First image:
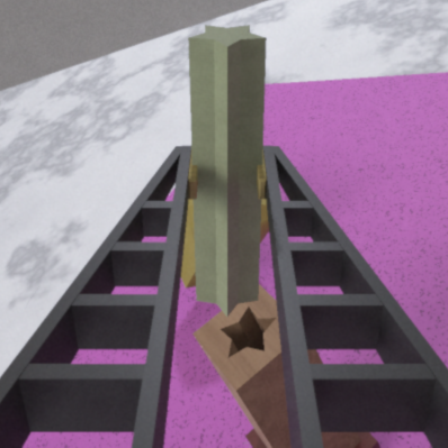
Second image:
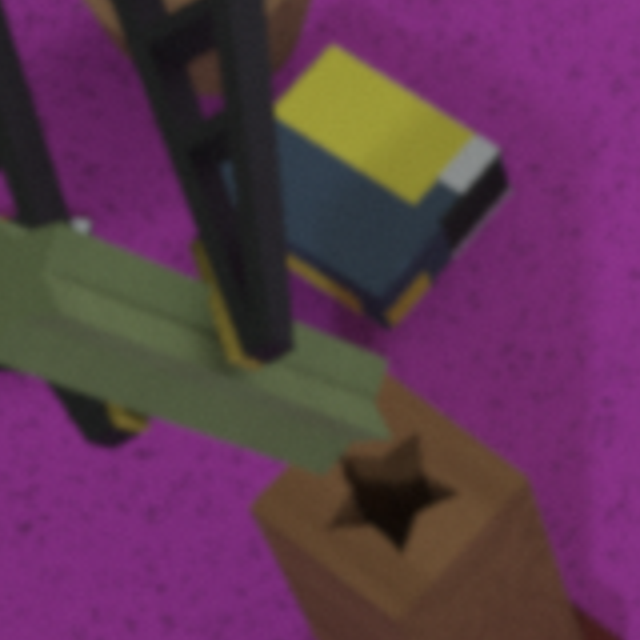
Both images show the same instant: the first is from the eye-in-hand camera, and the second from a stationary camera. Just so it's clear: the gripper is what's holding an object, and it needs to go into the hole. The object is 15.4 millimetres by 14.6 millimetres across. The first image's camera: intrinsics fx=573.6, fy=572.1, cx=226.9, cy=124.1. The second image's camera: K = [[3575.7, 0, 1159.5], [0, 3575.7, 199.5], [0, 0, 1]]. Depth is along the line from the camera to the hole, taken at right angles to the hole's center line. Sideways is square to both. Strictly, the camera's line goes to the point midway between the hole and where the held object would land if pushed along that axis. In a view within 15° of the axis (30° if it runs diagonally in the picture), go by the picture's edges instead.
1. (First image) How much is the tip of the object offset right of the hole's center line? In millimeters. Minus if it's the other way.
0.4

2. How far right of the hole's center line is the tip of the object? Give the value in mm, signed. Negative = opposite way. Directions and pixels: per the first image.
0.4

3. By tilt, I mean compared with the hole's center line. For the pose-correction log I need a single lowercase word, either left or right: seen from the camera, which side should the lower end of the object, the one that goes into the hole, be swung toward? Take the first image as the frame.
right

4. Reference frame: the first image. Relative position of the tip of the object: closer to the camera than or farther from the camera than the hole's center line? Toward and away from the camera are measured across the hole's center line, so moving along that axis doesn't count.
Closer
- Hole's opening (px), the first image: (247, 331)
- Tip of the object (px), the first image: (227, 293)
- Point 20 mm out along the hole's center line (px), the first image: (220, 283)
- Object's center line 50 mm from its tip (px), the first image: (227, 114)
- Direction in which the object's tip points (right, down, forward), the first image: [0.00, 0.90, 0.44]
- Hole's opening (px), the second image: (388, 491)
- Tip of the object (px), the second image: (340, 409)
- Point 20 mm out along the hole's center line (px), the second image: (359, 422)
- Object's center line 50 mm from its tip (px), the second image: (102, 317)
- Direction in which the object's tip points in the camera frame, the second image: [0.29, 0.25, 0.93]
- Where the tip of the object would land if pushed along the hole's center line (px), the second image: (368, 475)
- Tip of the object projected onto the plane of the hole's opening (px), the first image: (253, 339)

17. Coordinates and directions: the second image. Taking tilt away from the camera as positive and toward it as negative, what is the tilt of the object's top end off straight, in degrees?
-4°

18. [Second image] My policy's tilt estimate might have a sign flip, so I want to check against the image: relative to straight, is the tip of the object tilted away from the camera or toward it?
The tip is tilted away from the camera.
